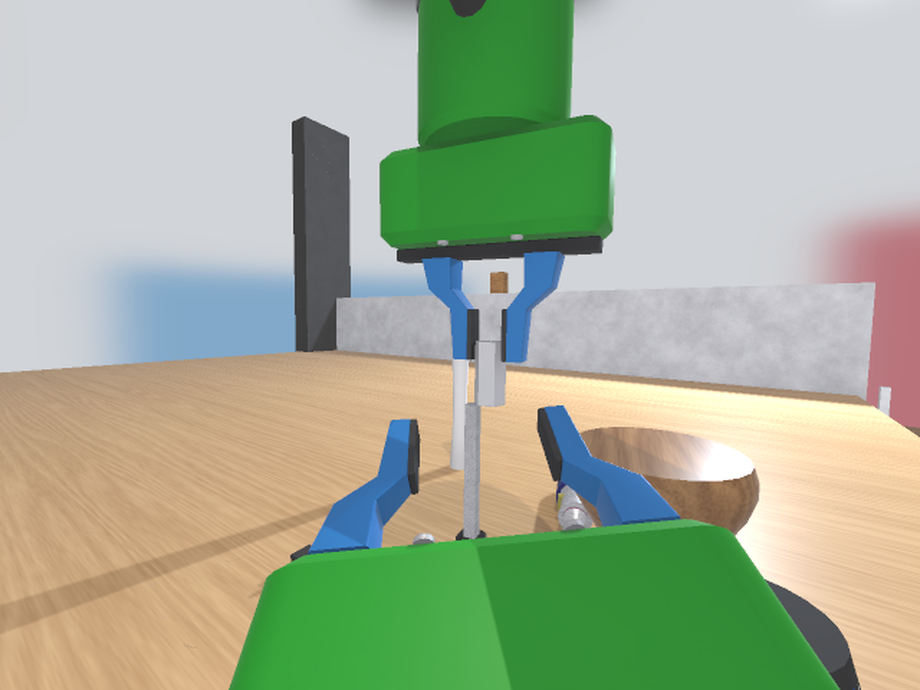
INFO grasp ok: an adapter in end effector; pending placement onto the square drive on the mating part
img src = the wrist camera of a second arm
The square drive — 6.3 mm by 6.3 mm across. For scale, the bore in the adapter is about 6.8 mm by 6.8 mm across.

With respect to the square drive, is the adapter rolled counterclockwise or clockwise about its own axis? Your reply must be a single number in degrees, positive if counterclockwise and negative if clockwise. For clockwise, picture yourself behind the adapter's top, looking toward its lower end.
-24.5

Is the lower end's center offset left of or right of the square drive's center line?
Right

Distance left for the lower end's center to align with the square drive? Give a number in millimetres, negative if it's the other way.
8.2

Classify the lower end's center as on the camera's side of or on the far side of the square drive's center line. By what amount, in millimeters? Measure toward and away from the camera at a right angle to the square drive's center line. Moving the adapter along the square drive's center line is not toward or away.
Unclear from this view: somewhere between 19.0 mm to the camera's side and 5.0 mm to the camera's side. I'd look again from closer, or from another side.
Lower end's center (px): (489, 403)
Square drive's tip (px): (472, 404)
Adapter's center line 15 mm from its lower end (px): (490, 372)
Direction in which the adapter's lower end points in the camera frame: [-0.01, 1.00, 0.07]
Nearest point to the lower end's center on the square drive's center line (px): (473, 400)
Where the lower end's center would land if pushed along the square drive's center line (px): (489, 407)
